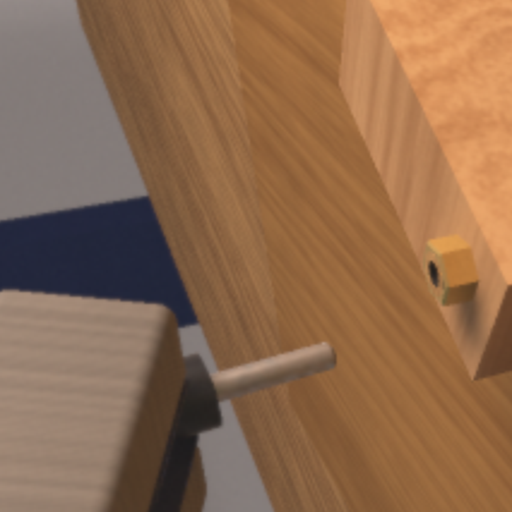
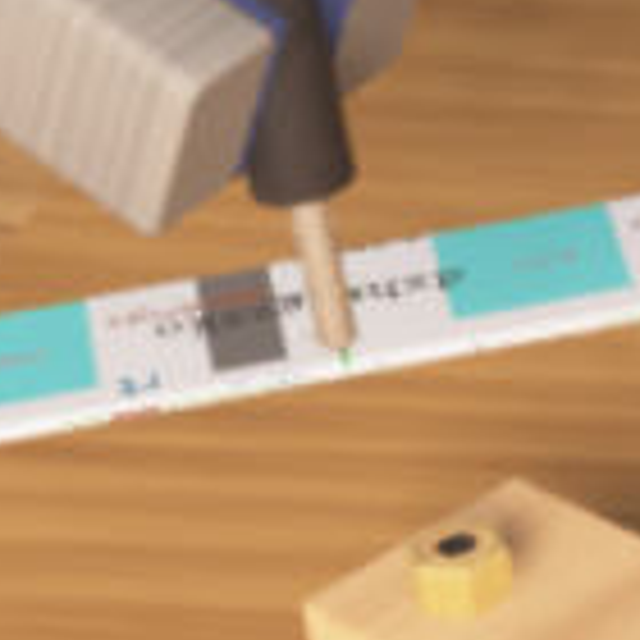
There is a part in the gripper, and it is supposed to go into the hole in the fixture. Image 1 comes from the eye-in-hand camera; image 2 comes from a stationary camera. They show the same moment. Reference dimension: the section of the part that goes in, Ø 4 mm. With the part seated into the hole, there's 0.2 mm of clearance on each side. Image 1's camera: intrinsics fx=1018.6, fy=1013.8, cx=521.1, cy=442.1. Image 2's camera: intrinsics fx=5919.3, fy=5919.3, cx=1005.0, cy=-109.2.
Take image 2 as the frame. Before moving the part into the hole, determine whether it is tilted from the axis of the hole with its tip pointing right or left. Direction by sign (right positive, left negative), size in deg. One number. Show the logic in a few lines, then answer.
Tip at (339,344)
20 mm back along its center line: (298,162)
If it were straight, that would be at (310,164)
The difference has a component of 10.8 px left
At about 10.53 px/mm, that's 10.8 / 10.53 = 1.0 mm
Its back end leans asin(1.0 / 20) = 3° that way, so its tip points right
Answer: 3
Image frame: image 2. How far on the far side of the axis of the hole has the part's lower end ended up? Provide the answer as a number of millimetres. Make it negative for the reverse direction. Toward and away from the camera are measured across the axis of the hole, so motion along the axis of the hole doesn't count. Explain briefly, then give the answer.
Image 2: tip at (339,344), hole at (456,545)
Image 1: tip at (333,354), hole at (434,274)
Let g be the gap along the axis, d the offset away from image 2's camera, and s the offset to the right in image 2
s ≈ -8.2 mm
In image 2 it looks 21.0 mm out along the axis: 0.85 g + 0.53 d = 21.0
In image 1 it looks 8.0 mm across the axis (down is positive): 1.0 d - 0.07 s = 8.0
Solving: g = 20.1 mm, d = 7.4 mm
Answer: 7.4
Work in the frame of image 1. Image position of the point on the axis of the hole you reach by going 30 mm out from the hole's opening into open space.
(242,316)
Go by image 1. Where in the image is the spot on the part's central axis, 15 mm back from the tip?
(230,384)
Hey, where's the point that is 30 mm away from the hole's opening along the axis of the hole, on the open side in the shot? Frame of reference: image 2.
(415,279)
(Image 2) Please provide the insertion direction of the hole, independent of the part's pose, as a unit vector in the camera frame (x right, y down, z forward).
[0.09, 0.89, 0.44]
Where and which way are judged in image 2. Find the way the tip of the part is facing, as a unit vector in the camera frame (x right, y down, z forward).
[0.15, 0.90, 0.41]
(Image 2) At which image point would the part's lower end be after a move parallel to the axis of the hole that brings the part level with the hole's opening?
(368,520)
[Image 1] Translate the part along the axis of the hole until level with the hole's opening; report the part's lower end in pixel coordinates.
(462,323)
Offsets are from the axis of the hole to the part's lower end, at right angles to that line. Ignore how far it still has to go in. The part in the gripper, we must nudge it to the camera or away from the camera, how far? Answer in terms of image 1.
Away from the camera, 7.4 mm.
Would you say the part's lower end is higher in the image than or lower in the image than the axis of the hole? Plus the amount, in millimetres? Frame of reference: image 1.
Lower, 8.2 mm
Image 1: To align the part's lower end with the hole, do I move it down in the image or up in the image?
Up
